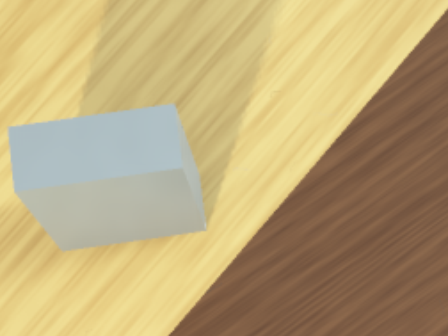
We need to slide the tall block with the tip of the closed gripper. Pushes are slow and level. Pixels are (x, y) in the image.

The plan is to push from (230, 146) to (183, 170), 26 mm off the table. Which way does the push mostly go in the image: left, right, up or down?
left

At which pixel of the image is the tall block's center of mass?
(114, 182)

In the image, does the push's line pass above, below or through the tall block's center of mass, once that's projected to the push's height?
Through it

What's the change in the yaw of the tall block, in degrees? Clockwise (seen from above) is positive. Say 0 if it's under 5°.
0
